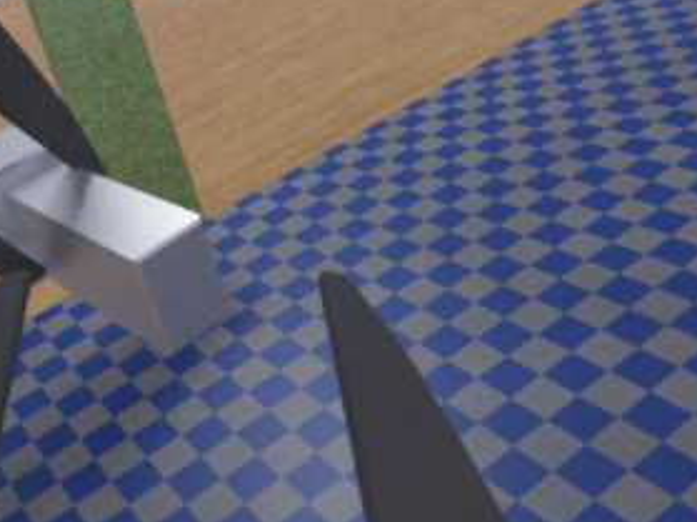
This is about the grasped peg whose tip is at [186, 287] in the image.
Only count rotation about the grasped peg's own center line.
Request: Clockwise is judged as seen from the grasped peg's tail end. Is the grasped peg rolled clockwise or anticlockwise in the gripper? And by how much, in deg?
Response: anticlockwise, 29°
